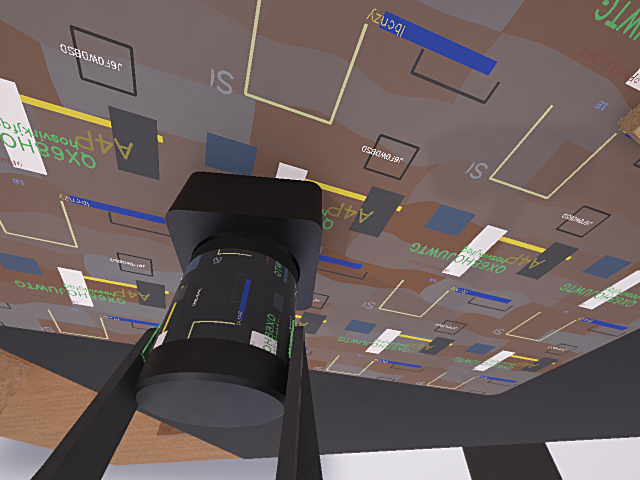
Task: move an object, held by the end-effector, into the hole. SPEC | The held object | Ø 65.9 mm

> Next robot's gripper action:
It's lined up and straight, so slide it straight in.
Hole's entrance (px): (246, 271)
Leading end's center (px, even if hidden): (245, 272)
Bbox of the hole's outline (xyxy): [191, 231, 300, 302]
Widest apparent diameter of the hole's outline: 110 px
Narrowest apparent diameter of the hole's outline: 69 px
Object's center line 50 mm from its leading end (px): (227, 348)
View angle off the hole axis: 51.1°
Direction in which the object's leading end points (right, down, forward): [0.00, -0.69, 0.72]
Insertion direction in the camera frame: [0.00, -0.69, 0.73]
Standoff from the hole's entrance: 1.3 mm
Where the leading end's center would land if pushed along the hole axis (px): (246, 270)
